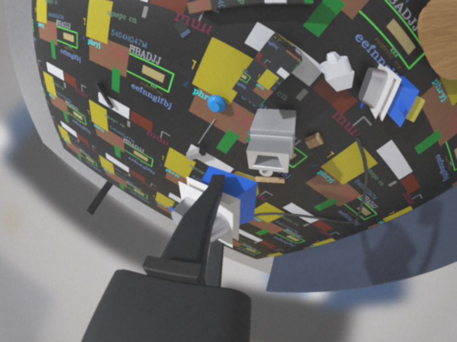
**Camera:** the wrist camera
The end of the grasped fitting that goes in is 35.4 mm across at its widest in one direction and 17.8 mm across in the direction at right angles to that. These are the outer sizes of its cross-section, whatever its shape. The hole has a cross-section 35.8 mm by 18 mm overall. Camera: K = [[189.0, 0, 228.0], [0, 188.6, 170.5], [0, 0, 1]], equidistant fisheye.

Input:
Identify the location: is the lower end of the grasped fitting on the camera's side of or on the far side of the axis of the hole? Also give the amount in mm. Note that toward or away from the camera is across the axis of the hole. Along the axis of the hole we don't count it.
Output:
7.0 mm to the far side
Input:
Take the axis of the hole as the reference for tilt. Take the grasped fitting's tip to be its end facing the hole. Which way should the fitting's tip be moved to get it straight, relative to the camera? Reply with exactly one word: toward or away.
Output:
toward
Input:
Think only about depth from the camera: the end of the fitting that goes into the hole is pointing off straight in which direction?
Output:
Away from the camera
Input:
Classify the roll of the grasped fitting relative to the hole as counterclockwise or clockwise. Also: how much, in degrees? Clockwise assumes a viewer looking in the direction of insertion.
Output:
1.1° clockwise
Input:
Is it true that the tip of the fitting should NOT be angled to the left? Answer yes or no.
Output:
no
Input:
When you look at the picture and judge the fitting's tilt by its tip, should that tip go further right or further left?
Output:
The tip should go further left.
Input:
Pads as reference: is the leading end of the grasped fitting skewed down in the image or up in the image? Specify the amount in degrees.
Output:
0.0°
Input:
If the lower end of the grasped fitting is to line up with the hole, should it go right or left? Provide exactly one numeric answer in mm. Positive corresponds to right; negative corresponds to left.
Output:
17.8
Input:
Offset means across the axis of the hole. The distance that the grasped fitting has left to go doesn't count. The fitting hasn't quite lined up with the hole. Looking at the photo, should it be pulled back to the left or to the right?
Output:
It should be pulled back to the right.
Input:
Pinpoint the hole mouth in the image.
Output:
[267, 161]
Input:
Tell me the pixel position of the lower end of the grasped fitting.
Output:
[246, 180]
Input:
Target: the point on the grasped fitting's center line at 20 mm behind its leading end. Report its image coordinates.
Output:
[235, 189]
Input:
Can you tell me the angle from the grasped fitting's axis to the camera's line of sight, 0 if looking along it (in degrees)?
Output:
42.7
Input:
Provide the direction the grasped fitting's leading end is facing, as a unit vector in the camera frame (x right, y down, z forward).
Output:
[0.59, -0.40, 0.71]
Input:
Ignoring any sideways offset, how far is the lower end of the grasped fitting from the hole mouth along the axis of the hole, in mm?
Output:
30.3 mm
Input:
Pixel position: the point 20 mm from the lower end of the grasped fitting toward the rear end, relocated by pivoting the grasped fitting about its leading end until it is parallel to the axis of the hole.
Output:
[241, 195]
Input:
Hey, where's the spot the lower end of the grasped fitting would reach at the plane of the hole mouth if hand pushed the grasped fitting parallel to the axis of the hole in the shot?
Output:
[252, 161]
